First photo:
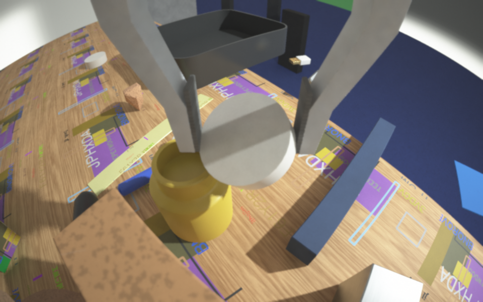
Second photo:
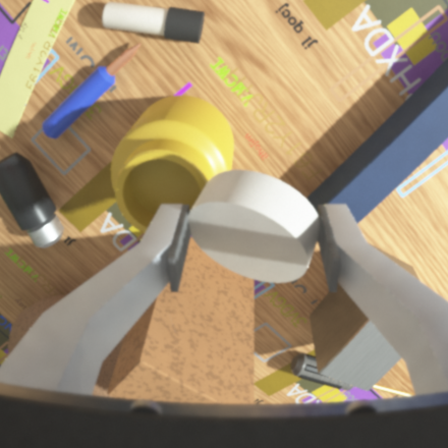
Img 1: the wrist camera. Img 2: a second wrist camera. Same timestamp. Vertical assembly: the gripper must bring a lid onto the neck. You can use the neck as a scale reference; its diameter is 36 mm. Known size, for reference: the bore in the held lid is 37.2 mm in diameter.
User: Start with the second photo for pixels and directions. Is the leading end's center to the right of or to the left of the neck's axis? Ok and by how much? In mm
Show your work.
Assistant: Leading end at [261, 213], neck at [161, 196]
Gap along the axis ≈ 11.5 mm
Pushed straight on, it lands at [260, 198]
Its miss has a component of 98.2 px to the right
Scale that way ≈ 2.77 px/mm
Offset = 98.2 / 2.77 = 35.5 mm
Final answer: 35.5 mm right
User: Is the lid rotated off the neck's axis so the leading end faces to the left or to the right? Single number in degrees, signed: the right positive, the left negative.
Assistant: 16
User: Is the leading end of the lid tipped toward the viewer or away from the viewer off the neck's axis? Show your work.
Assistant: Leading end at [261, 213]
10 mm back along its center line: [250, 236]
If it were straight, that would be at [261, 227]
The difference has a component of 12.9 px away from the viewer
At about 2.7 px/mm, that's 12.9 / 2.7 = 4.8 mm
Its rear end leans asin(4.8 / 10) = 29° that way, so its leading end points toward the viewer
Final answer: toward
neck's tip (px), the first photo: [183, 159]
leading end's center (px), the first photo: [252, 145]
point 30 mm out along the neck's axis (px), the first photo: [171, 114]
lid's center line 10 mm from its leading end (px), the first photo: [244, 139]
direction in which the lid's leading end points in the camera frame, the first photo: [0.36, 0.28, 0.89]
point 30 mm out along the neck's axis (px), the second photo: [144, 238]
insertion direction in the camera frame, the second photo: [0.00, -0.37, 0.93]
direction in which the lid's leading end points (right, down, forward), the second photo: [0.37, -0.69, 0.62]
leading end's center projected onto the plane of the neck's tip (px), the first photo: [252, 161]
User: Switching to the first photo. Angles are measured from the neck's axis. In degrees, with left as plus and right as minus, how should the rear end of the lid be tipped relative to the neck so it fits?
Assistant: -26°
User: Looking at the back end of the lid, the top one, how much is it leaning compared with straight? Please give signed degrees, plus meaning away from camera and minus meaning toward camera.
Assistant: -22°
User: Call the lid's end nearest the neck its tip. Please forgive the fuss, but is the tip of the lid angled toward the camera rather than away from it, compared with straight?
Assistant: No
